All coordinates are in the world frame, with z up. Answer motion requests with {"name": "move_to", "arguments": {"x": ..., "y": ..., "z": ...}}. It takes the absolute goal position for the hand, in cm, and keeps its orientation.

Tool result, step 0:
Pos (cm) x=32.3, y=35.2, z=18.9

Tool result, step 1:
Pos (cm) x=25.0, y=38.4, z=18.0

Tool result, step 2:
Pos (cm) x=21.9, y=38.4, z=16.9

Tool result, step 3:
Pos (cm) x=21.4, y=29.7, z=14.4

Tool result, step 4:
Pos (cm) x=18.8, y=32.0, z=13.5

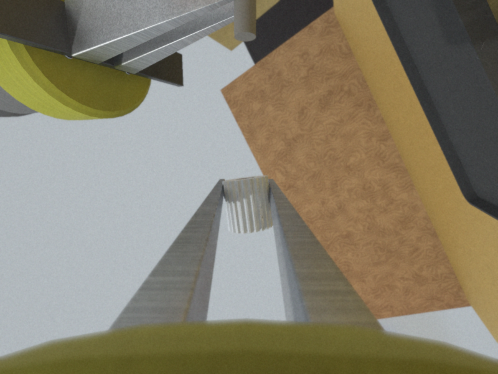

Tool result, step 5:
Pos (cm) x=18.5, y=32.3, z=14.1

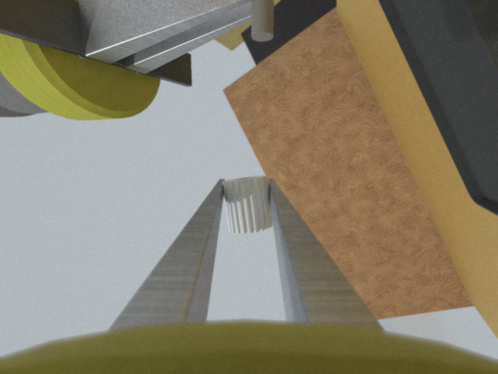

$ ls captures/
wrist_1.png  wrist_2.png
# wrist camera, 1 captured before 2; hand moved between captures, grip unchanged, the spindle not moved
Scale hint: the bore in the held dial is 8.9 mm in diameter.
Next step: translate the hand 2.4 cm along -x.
{"name": "move_to", "arguments": {"x": 16.1, "y": 32.3, "z": 14.1}}
